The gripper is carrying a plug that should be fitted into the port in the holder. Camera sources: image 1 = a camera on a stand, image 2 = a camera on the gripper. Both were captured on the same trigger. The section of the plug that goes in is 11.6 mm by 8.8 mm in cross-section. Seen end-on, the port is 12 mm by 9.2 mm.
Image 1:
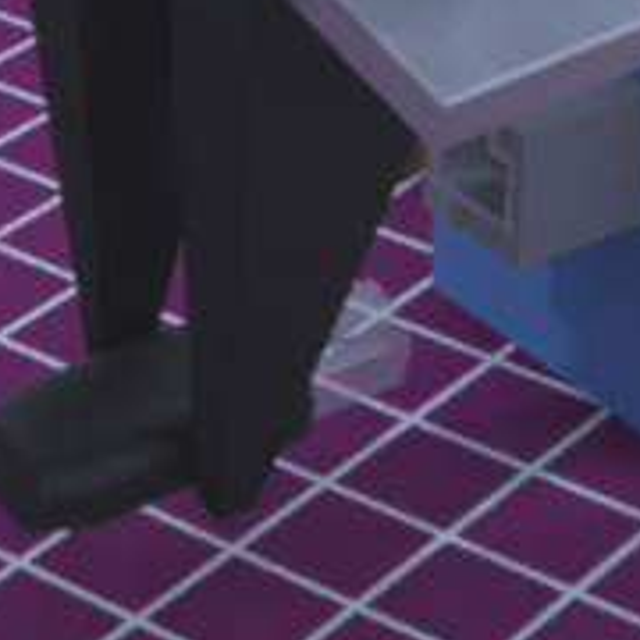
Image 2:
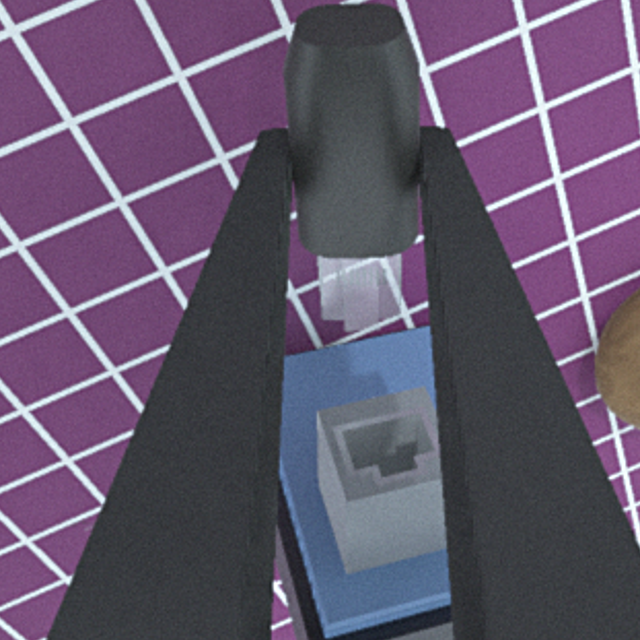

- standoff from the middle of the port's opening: 12 mm

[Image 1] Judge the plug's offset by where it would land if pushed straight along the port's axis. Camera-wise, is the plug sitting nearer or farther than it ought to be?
farther

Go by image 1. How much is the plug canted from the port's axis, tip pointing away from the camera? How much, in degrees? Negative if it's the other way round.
2

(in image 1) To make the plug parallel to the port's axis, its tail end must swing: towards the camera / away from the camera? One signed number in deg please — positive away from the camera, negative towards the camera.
2
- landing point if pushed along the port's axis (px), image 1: [464, 296]
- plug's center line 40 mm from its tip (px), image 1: [78, 447]
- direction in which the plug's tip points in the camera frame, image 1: [0.83, -0.28, 0.48]

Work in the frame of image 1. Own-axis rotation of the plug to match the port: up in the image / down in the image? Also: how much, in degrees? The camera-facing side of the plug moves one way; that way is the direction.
up, 16°

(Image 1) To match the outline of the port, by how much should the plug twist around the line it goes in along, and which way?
Anticlockwise, 16°.
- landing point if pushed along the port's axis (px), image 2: [360, 357]
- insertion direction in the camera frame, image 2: [-0.01, 0.77, 0.63]
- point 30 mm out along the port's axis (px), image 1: [245, 248]
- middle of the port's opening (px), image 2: [388, 441]
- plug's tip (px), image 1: [377, 327]

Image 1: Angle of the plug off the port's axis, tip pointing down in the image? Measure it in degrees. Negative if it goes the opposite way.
-2

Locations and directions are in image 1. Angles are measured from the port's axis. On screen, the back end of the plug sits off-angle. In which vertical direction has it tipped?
Down
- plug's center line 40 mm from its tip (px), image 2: [352, 84]
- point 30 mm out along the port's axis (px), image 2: [394, 295]
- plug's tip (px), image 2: [361, 304]
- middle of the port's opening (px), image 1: [472, 171]

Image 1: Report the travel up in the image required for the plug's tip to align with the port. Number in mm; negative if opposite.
13

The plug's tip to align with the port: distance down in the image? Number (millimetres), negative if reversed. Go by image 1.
-13

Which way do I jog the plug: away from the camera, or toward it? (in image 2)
toward

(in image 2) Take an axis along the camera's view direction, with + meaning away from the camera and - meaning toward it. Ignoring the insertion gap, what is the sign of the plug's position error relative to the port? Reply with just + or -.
+
